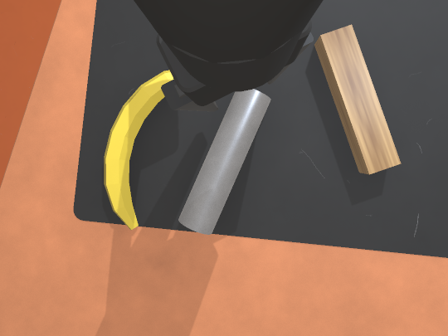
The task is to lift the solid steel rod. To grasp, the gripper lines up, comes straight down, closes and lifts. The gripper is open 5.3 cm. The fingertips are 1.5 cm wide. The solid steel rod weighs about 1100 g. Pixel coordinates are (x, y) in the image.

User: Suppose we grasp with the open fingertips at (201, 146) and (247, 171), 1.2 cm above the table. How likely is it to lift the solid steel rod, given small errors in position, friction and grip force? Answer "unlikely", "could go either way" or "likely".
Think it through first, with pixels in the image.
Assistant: Way in: clear.
The fingers overlap it by 2.4 cm from their tips.
Width at the pads: 3.6 cm
Once gripped, the pads press on it about 5° from head-on.
Weight: about 1100 g
Center of mass: (225, 159), 0.1 cm horizontally from the middle of where it's gripped
The pads can hold that.
Answer: likely
